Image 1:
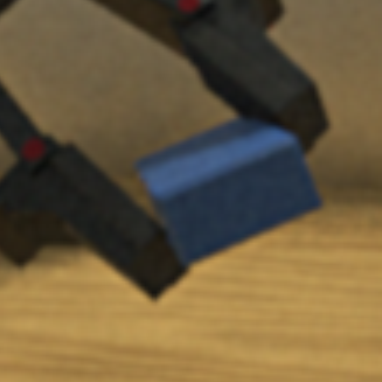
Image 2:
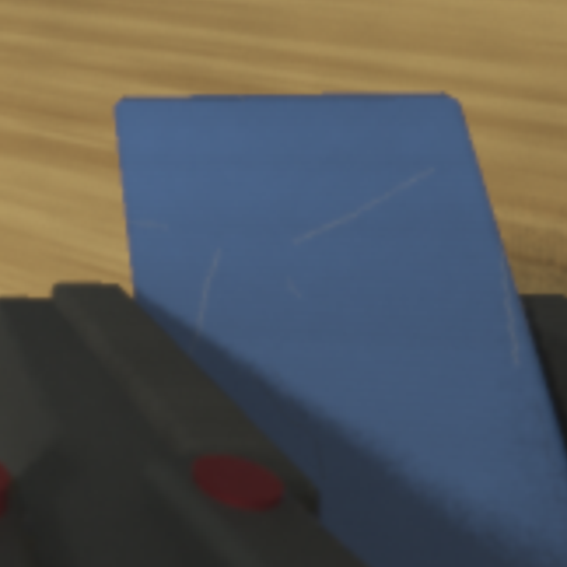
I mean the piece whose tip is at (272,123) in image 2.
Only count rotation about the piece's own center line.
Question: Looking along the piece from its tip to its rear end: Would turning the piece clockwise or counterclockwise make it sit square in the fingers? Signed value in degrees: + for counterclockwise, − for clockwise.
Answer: 20
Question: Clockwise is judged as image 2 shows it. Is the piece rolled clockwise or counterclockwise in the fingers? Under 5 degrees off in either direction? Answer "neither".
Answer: counterclockwise
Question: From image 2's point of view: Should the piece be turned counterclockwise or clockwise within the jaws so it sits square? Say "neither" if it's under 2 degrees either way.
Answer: clockwise
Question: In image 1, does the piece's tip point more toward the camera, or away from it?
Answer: toward
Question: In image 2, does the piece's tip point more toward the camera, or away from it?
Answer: away
